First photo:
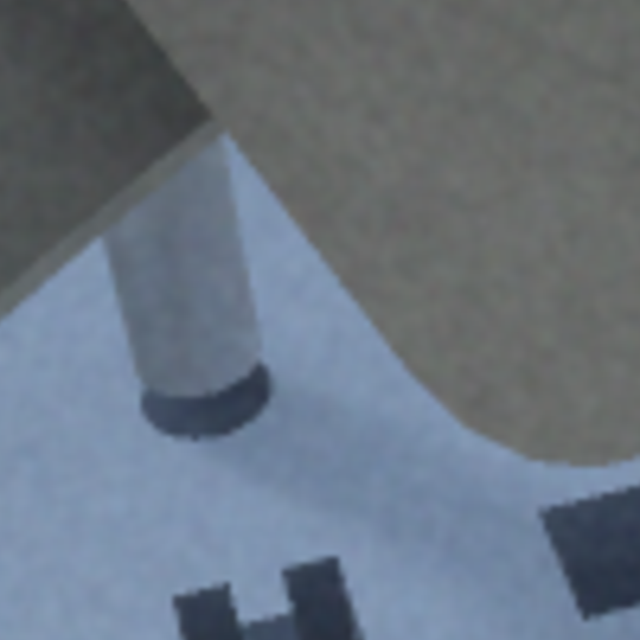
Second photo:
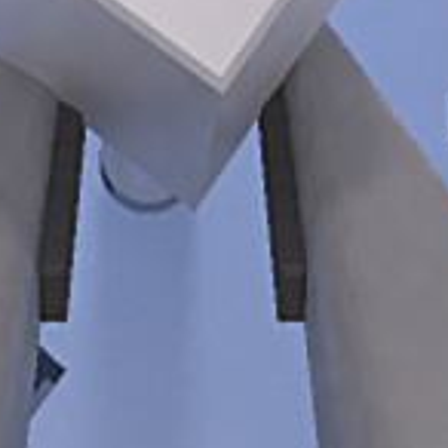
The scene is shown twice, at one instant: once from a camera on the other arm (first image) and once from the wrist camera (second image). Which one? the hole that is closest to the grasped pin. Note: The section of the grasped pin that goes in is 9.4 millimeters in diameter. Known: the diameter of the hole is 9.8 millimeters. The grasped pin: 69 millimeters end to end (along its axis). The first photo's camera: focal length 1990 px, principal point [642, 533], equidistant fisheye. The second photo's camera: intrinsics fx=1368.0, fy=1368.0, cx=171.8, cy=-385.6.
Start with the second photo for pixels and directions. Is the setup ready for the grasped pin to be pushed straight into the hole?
Yes. It's lined up and straight, so guide it straight in.
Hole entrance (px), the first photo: [206, 393]
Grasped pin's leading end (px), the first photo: [198, 357]
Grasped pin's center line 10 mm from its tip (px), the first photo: [174, 248]
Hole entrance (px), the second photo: [148, 161]
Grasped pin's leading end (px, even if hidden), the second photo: [149, 152]
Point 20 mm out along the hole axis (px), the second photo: [153, 103]
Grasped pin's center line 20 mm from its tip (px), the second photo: [154, 92]
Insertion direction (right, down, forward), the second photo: [-0.04, 0.58, 0.82]
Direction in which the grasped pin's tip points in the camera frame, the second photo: [-0.04, 0.58, 0.82]
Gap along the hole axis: 3.5 mm
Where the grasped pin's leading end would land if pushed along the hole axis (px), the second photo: [148, 161]
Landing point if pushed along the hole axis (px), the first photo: [206, 393]
